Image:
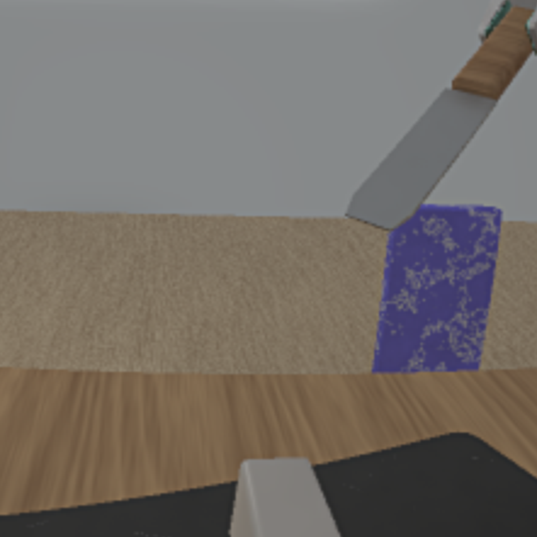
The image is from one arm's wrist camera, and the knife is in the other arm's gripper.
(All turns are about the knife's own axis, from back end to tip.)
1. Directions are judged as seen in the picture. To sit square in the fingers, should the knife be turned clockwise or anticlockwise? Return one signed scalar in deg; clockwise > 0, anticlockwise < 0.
-20

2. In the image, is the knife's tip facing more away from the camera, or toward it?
Toward
